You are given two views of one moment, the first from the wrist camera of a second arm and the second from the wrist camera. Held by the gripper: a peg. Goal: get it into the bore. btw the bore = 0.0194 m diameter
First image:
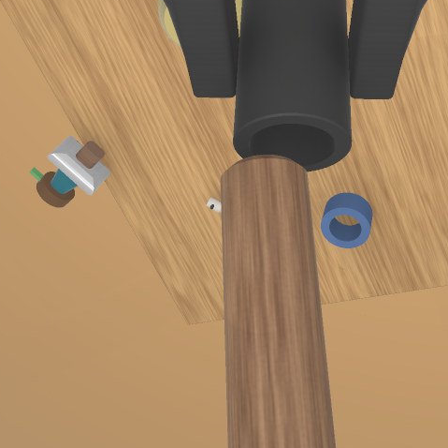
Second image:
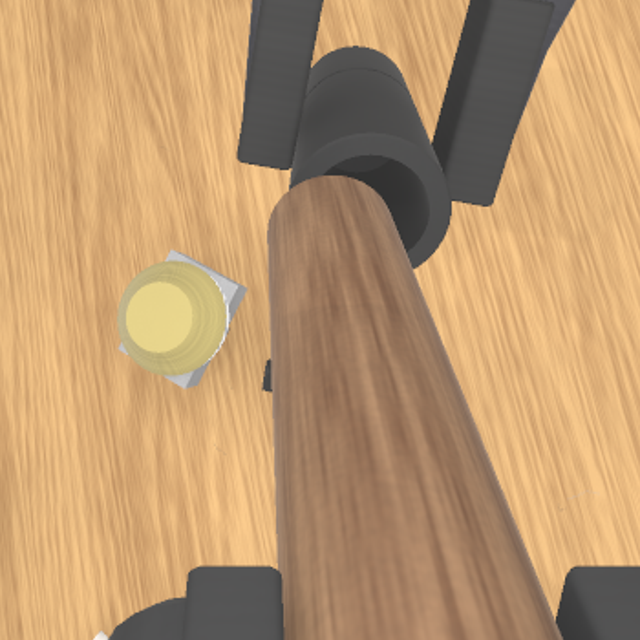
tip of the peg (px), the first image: [263, 171]
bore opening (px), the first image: [292, 146]
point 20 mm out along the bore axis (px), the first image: [291, 231]
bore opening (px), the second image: [368, 211]
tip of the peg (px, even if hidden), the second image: [328, 227]
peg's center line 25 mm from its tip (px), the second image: [347, 317]
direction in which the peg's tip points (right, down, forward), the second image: [0.00, -0.39, 0.92]
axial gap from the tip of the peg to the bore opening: 0.0054 m
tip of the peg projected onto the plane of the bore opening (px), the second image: [328, 213]
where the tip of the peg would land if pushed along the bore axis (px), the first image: [264, 149]
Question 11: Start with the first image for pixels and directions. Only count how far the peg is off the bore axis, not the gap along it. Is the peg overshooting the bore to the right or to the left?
left
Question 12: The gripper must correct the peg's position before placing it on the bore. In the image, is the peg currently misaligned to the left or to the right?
To the left
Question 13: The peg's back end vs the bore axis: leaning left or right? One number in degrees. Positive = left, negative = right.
-5
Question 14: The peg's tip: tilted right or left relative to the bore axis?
left
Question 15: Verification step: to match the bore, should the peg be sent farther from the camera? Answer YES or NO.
NO
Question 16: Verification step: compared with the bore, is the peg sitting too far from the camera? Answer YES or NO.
YES
